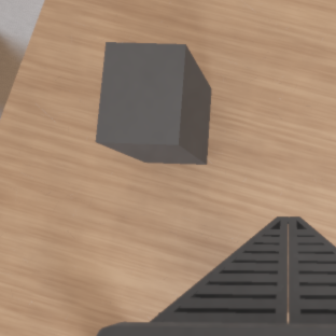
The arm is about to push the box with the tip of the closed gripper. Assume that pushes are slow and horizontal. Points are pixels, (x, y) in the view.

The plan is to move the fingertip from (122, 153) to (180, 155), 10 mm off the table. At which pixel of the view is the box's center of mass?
(162, 111)

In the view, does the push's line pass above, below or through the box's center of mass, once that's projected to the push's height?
Below it

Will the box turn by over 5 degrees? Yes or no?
Yes
